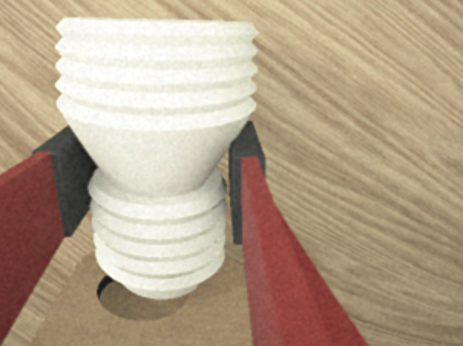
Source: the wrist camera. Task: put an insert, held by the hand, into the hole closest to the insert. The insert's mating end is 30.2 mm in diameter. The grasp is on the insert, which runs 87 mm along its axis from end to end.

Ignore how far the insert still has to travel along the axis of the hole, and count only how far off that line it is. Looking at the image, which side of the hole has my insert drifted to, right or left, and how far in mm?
Right, 7.1 mm

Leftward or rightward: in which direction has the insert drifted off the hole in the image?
Rightward

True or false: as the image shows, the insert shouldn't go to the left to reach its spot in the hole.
False
